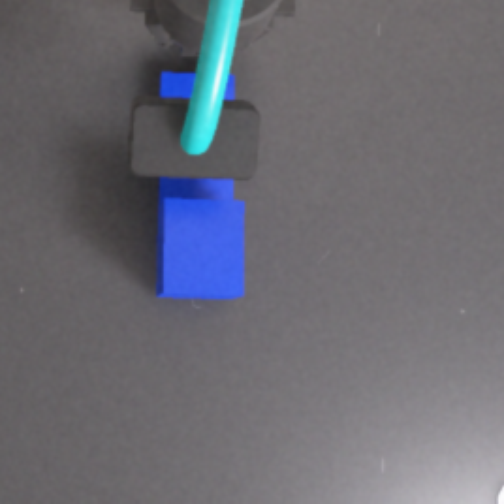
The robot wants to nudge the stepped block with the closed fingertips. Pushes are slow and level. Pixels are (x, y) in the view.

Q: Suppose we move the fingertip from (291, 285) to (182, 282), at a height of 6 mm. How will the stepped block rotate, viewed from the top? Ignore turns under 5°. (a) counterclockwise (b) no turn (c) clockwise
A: c
